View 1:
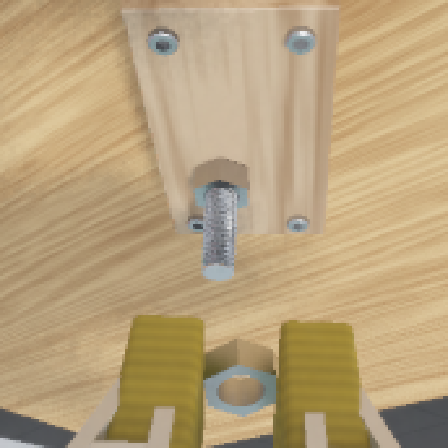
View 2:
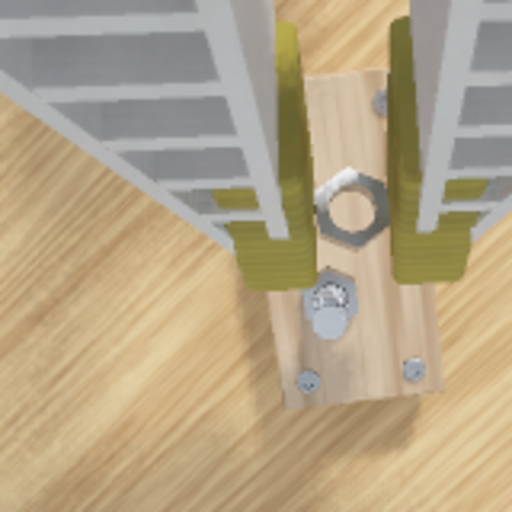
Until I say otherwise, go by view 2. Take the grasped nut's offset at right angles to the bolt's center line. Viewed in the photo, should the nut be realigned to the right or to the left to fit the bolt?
Left
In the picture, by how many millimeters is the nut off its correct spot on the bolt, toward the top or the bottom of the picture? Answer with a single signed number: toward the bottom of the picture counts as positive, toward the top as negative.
-22.8 mm
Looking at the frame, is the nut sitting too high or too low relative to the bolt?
Too high
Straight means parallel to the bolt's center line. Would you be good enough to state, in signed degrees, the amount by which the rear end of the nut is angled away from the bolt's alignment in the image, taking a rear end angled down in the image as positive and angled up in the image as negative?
-20°
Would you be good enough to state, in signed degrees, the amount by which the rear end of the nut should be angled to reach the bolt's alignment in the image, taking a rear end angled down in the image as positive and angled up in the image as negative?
+20°
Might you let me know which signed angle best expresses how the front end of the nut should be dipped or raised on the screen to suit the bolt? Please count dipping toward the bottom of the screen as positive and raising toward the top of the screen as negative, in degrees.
-20°
